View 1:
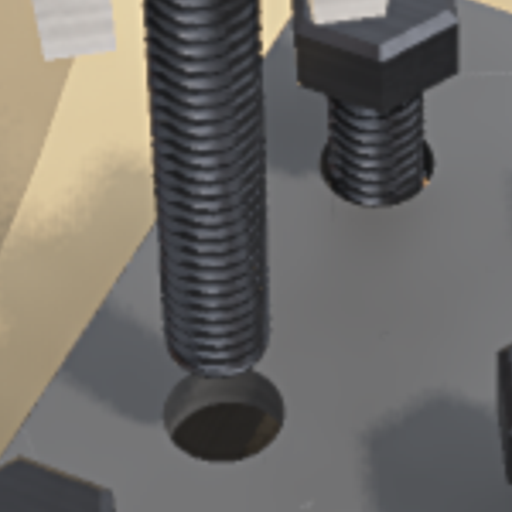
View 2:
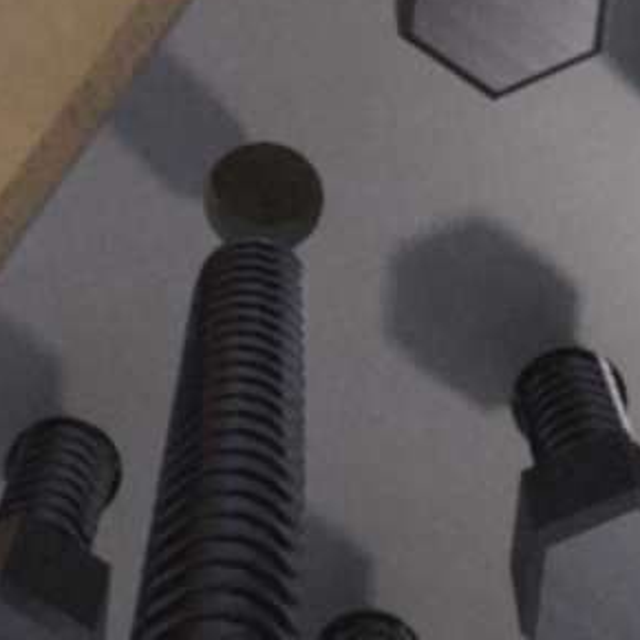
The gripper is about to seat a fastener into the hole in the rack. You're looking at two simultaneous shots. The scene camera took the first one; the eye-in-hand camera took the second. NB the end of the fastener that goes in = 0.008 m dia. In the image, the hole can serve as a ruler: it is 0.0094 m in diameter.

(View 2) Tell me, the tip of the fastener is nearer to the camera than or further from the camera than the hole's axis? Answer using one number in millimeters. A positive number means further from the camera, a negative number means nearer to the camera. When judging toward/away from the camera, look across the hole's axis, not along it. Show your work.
View 2: leading end at [251, 285], hole at [263, 199]
View 1: leading end at [217, 339], hole at [223, 413]
Let g be the gap along the axis, d the offset away from view 2's camera, and s the offset to the right in view 2
s ≈ 0.1 mm
In view 2 it looks 5.7 mm out along the axis: 0.43 g + 0.9 d = 5.7
In view 1 it looks 5.5 mm out along the axis: 0.6 g - 0.8 d - 0.06 s = 5.5
Solving: g = 10.8 mm, d = 1.2 mm
Answer: 1.2

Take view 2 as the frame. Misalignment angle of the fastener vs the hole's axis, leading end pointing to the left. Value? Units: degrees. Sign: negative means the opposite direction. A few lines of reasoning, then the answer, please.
Leading end at [251, 285]
20 mm back along its center line: [232, 480]
If it were straight, that would be at [222, 478]
The difference has a component of 10.0 px to the right
At about 18.65 px/mm, that's 10.0 / 18.65 = 0.5 mm
Its rear end leans asin(0.5 / 20) = 1° that way, so its leading end points to the left
Answer: 1

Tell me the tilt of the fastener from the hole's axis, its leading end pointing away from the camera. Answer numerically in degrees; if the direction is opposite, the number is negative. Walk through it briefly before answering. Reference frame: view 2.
If it were straight, the fastener would be seen about 29° from end-on
It's seen about 29° from end-on
Its rear end leans 29 - 29 = 0°
Answer: 0
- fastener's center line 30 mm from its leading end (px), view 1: [204, 62]
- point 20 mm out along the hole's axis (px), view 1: [208, 247]
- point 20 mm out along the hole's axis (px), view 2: [241, 344]
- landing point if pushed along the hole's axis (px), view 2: [262, 214]
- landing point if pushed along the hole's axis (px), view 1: [225, 425]

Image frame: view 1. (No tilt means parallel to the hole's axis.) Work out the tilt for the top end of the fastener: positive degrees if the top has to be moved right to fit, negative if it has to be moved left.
-2°

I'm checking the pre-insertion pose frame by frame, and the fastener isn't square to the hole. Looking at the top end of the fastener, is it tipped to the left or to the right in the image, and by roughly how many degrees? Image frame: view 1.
To the right, about 2°
